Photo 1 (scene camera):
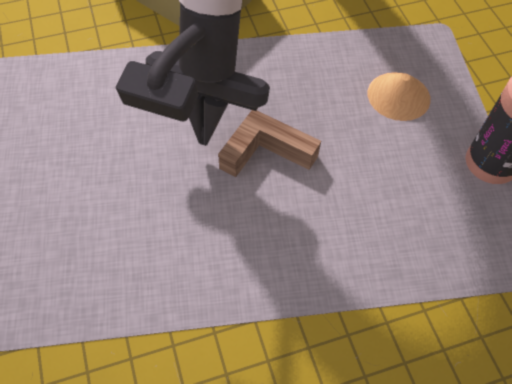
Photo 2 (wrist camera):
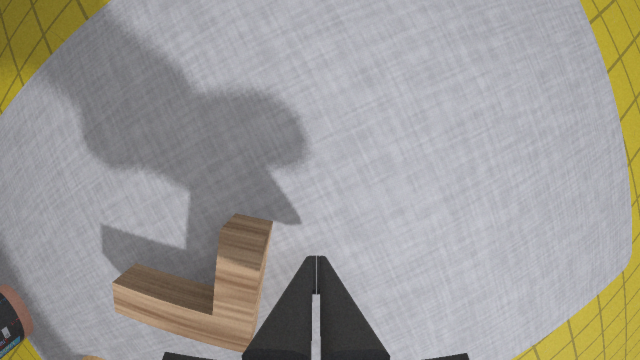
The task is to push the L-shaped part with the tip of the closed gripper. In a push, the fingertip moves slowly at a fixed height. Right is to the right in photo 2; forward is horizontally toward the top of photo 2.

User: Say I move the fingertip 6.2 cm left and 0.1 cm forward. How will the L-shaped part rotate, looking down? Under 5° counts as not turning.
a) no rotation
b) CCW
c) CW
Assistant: b
